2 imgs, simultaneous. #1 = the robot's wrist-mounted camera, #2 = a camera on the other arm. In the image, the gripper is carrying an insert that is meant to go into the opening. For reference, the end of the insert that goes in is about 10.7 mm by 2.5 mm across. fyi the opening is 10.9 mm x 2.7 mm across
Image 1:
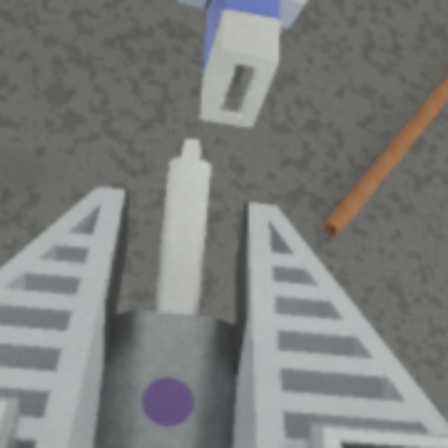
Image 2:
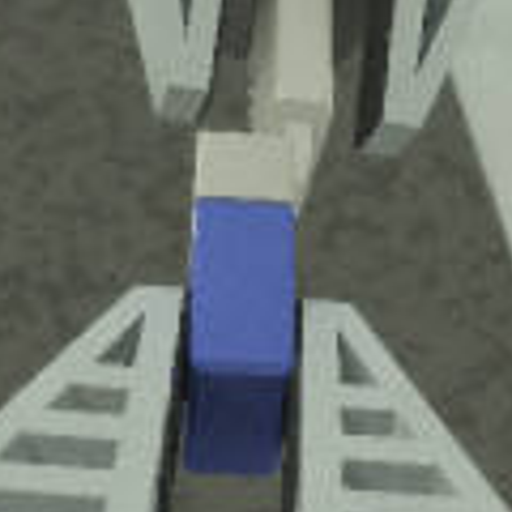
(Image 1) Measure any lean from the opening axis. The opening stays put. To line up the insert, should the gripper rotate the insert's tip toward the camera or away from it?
Rotate the tip 2° away from the camera.
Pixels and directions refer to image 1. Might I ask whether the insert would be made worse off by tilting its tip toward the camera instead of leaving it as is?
Yes
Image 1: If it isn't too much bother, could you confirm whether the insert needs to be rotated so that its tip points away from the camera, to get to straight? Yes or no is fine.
Yes
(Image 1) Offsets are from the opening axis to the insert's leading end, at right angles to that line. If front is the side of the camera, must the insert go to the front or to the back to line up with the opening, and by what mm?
To the front, 7.5 mm.
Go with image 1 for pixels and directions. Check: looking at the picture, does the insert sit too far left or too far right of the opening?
Too far left
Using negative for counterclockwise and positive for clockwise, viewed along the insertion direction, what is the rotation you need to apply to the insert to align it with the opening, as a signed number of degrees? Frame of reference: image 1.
+7°
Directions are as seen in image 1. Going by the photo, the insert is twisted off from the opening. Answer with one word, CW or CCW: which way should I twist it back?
CW
